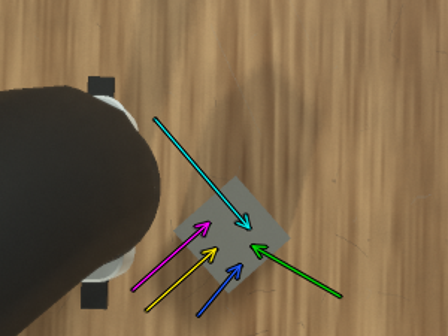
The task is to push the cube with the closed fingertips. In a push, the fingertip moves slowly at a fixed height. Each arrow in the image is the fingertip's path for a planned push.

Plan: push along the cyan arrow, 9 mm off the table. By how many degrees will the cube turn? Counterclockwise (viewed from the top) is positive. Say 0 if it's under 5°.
-45
